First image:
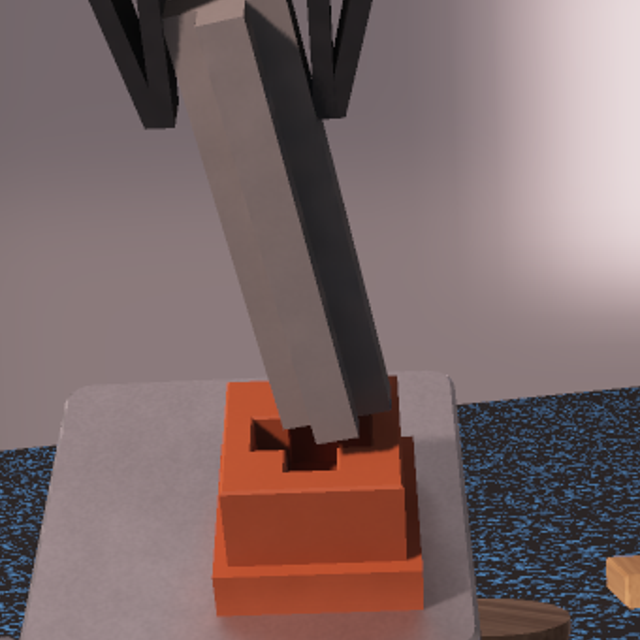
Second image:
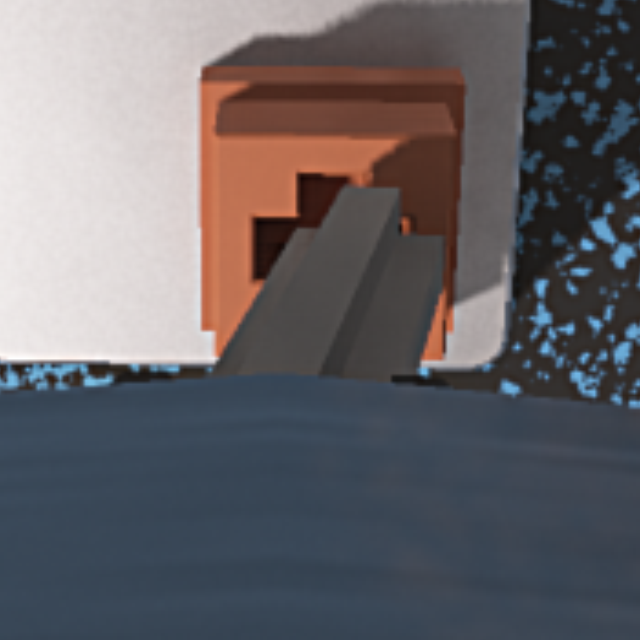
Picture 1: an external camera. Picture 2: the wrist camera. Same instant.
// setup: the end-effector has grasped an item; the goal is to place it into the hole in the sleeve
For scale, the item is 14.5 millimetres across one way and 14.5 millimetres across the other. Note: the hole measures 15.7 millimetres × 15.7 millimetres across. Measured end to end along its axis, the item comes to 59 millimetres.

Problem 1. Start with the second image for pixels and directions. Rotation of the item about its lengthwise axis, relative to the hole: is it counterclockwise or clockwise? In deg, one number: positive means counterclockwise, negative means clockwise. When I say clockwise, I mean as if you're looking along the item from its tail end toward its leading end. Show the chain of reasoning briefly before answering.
Across its leading end, its midline runs from [297, 254] to [443, 263]
Matched to the hole, that would run from [297, 254] to [443, 263]
So it's rolled about 0°
=> 0
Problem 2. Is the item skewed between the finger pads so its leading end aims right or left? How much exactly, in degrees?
right, 10°
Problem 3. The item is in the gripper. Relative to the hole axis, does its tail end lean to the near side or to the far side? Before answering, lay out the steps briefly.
Leading end at [369, 258]
30 mm back along its center line: [323, 362]
If it were straight, that would be at [385, 378]
The difference has a component of 19.8 px to the near side
At about 11.19 px/mm, that's 19.8 / 11.19 = 1.8 mm
Its tail end leans asin(1.8 / 30) = 3° that way, so its leading end points to the far side
=> near side
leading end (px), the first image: [337, 407]
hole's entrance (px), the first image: [311, 431]
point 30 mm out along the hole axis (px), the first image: [297, 242]
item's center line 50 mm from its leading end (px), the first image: [243, 70]
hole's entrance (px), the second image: [332, 250]
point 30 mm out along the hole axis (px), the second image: [340, 366]
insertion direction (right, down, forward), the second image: [0.04, -0.38, 0.92]
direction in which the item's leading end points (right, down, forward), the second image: [0.20, -0.34, 0.92]
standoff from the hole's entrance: 3.5 mm
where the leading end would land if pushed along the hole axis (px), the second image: [368, 247]
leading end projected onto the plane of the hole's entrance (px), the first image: [338, 428]
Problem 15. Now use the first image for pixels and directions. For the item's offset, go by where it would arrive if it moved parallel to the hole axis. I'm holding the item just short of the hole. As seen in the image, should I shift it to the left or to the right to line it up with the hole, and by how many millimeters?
To the left, 3.6 mm
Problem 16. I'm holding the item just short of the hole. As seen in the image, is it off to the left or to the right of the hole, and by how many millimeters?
To the right, 3.6 mm
